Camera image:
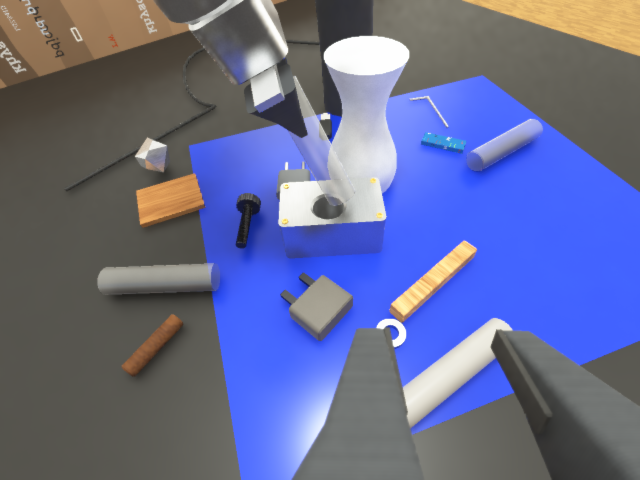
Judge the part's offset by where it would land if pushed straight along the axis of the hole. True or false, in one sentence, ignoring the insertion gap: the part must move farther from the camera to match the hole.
True, it must move farther from the camera.
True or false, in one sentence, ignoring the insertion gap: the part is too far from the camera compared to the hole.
False, it is not too far from the camera.
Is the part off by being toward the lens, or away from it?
Toward the lens, 6 mm.
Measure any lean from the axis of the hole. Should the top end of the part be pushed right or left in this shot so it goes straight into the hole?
Right.
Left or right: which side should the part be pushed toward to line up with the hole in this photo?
left
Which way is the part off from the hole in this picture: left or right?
right
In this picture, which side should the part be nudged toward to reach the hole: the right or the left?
It should be nudged toward the left.
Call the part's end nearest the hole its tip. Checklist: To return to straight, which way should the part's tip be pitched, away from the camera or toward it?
The tip should be pitched 22.0° away from the camera.
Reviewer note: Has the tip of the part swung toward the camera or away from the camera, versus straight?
The tip has swung 22.0° toward the camera.
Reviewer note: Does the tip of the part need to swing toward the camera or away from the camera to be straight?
The tip needs to swing 22.0° away from the camera.
